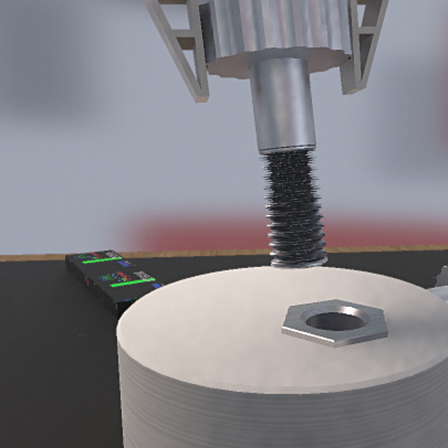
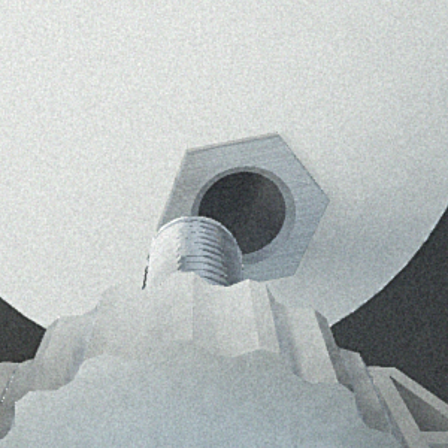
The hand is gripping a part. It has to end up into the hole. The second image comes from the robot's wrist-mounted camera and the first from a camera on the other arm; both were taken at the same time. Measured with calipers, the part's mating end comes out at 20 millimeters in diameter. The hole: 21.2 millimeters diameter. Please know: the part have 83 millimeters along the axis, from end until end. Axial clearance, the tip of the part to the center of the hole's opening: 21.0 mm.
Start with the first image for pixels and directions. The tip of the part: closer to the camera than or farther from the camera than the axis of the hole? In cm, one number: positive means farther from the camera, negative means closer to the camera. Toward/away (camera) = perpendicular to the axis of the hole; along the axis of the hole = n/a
-0.4

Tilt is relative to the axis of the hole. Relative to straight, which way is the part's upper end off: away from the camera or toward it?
Its upper end is off away from the camera.

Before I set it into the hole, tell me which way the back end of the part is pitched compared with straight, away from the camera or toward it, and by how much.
Away from the camera by 3°
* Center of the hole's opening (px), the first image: [335, 317]
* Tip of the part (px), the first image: [299, 263]
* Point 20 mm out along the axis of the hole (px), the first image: [336, 263]
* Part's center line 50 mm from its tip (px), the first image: [283, 115]
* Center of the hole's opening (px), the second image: [243, 217]
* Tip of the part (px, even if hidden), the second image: [194, 259]
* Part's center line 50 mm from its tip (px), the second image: [193, 382]
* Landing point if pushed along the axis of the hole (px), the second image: [185, 220]
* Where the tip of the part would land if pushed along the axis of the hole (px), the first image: [299, 321]

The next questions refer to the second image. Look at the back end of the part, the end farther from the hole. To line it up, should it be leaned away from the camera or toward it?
Away

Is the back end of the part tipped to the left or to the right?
left

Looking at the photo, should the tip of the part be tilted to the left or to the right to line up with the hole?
To the left.
